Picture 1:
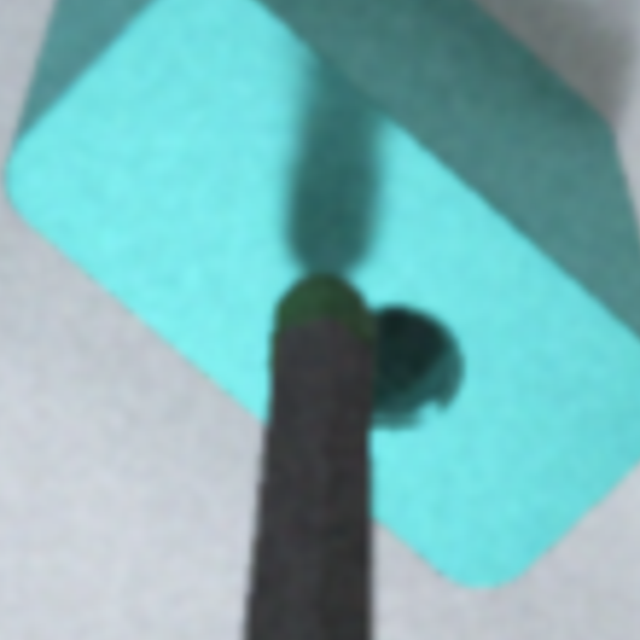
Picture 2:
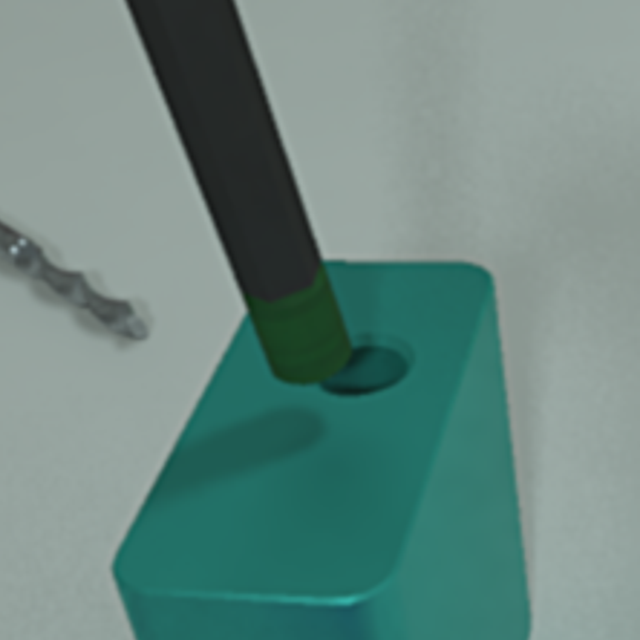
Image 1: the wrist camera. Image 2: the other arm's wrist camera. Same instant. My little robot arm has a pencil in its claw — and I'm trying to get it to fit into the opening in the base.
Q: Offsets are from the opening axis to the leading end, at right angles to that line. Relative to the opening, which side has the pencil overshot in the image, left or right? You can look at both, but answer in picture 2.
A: Left
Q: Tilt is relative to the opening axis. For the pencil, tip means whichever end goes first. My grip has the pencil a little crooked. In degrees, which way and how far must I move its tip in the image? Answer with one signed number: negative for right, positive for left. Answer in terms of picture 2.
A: 7°
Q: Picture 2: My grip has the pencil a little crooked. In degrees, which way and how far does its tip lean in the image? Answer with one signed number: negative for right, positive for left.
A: -7°
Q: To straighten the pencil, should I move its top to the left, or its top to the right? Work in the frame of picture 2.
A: Top to the right
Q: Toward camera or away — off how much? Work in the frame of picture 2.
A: 9.7 mm toward the camera.
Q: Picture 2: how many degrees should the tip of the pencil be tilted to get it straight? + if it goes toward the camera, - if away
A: +4°
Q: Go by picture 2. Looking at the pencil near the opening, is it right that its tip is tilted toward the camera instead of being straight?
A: No
